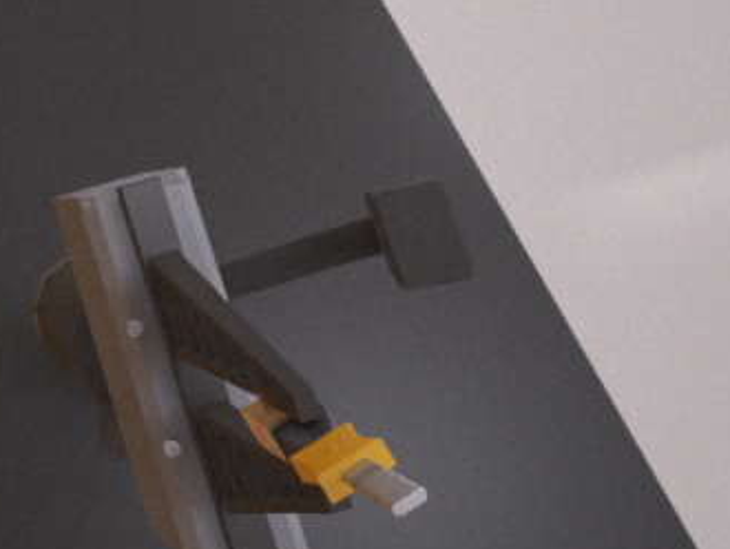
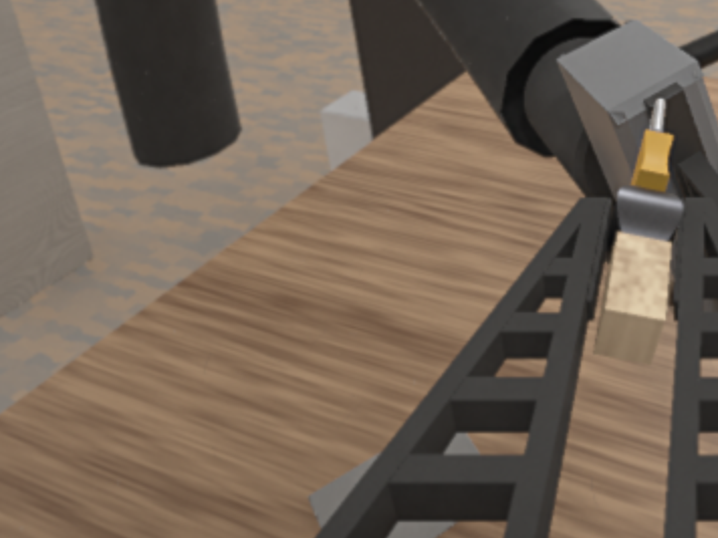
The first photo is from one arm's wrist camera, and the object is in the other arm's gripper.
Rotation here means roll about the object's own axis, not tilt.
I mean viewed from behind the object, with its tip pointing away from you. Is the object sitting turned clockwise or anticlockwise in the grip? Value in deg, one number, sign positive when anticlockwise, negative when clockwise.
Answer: -15
